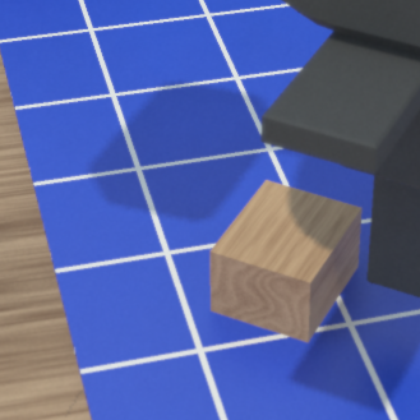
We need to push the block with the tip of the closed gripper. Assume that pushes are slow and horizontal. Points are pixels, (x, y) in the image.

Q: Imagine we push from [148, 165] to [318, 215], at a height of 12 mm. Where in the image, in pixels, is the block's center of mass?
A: [286, 259]

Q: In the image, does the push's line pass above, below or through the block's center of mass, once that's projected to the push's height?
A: Above it

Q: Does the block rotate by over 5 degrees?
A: Yes.
